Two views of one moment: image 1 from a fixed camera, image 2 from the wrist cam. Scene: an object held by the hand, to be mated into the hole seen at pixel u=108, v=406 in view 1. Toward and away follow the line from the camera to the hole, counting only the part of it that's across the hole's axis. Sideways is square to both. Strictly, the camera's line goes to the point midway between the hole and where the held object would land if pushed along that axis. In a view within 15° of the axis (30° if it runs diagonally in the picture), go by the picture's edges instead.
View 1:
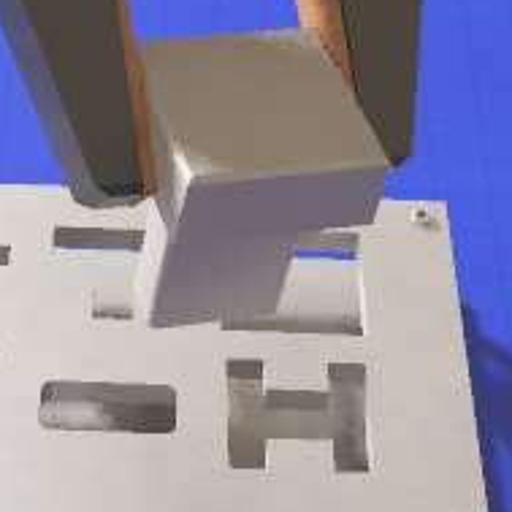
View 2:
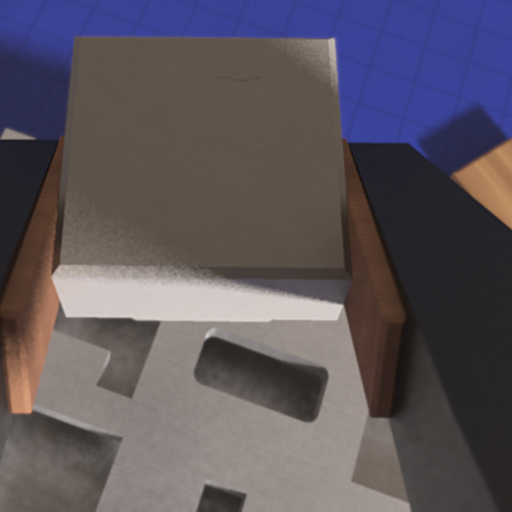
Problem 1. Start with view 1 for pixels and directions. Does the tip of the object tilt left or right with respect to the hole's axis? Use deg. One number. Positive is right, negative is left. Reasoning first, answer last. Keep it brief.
Tip at (204, 303)
30 mm back along its center line: (236, 177)
If it were straight, that would be at (216, 176)
The difference has a component of 19.9 px right
At about 6.14 px/mm, that's 19.9 / 6.14 = 3.2 mm
Its upper end leans asin(3.2 / 30) = 6° that way, so its tip points left
Answer: -6
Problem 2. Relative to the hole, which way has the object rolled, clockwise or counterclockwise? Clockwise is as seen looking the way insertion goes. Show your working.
Across its tip, its midline runs from (144, 310) to (263, 296)
Matched to the hole, that would run from (142, 295) to (267, 310)
So it's rolled about 18° counterclockwise
Answer: Counterclockwise
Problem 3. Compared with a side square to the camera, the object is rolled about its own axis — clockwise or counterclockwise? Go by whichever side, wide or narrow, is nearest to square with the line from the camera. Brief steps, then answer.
Across its tip, its midline runs from (144, 310) to (263, 296)
Square to the camera, that would run from (143, 287) to (266, 318)
So it's rolled about 28° counterclockwise
Answer: Counterclockwise
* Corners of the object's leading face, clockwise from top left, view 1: (137, 292), (255, 278), (271, 314), (152, 329)
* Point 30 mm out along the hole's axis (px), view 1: (113, 293)
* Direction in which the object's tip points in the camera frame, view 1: [-0.14, 0.72, 0.68]
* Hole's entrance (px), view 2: (261, 374)
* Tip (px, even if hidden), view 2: (201, 292)
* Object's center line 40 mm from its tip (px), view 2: (202, 174)
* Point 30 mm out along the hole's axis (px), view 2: (292, 326)
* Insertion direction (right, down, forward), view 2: [-0.09, 0.44, 0.89]
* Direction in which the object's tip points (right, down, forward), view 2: [0.01, 0.47, 0.88]
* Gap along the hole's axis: 29.2 mm
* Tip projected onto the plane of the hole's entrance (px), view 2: (185, 343)
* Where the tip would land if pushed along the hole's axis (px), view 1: (194, 412)
